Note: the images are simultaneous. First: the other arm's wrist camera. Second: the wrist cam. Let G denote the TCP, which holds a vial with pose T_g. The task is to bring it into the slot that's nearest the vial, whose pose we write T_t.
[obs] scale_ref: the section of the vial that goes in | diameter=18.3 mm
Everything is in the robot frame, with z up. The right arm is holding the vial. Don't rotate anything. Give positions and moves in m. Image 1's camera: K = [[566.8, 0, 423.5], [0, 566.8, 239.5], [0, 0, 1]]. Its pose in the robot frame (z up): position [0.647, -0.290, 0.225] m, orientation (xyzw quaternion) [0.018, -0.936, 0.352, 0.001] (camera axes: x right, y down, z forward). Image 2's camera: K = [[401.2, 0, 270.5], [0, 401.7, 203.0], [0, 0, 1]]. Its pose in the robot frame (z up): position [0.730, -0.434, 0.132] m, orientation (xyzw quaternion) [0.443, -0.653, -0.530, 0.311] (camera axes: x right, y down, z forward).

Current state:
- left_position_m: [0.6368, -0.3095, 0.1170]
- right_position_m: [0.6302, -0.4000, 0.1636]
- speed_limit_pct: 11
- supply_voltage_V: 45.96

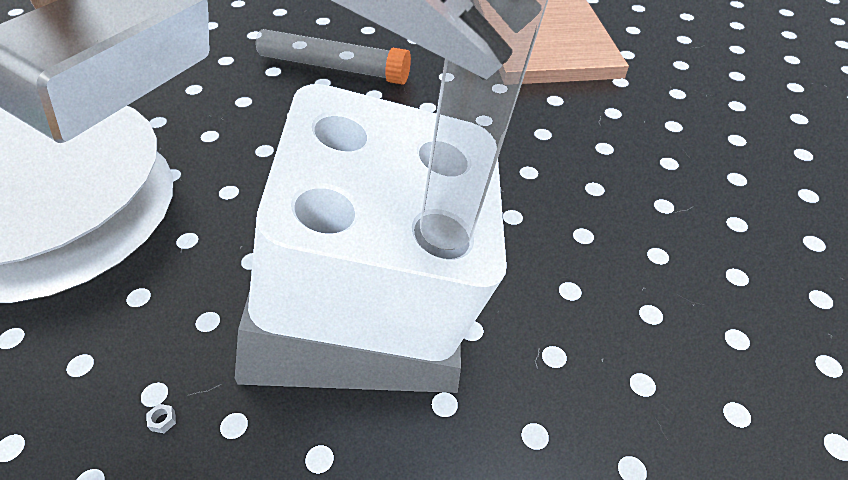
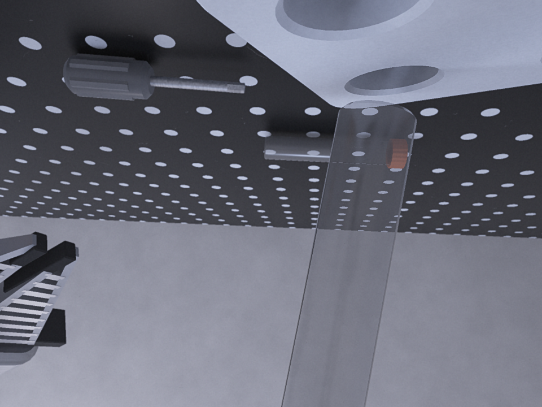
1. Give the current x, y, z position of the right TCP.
[0.6302, -0.4000, 0.1636]

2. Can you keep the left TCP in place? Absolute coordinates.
[0.6368, -0.3095, 0.1170]

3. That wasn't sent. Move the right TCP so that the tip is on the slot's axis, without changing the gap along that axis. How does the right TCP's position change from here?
[-0.0010, -0.0037, -0.0003]
